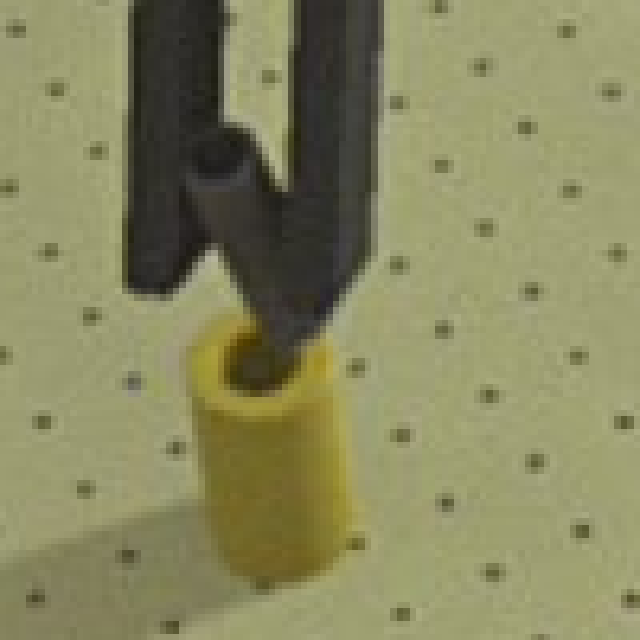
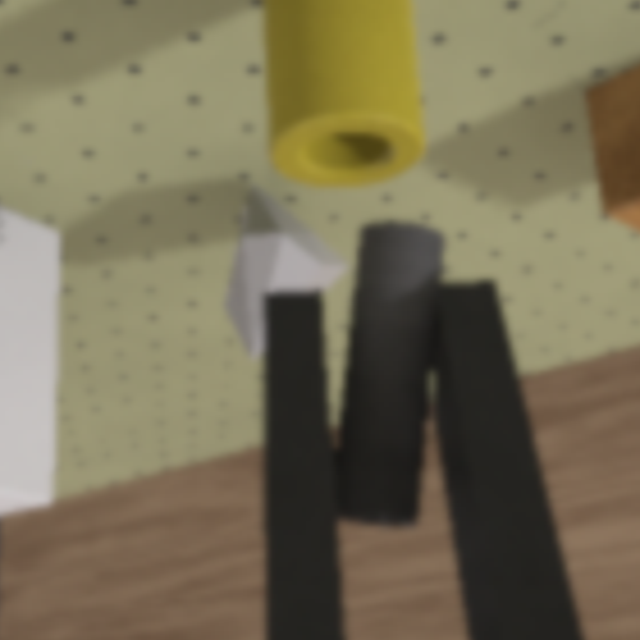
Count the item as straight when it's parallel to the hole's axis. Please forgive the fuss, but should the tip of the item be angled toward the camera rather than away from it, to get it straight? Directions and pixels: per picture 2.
No
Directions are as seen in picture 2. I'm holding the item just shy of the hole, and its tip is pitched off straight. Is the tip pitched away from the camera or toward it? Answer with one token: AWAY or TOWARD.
TOWARD
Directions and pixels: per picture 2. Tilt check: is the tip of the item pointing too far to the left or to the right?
right
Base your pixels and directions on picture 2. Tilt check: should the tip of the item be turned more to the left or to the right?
left
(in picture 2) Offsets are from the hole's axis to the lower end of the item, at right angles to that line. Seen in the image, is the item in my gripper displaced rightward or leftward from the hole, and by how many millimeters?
Rightward, 4.9 mm
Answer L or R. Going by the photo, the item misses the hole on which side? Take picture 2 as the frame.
R
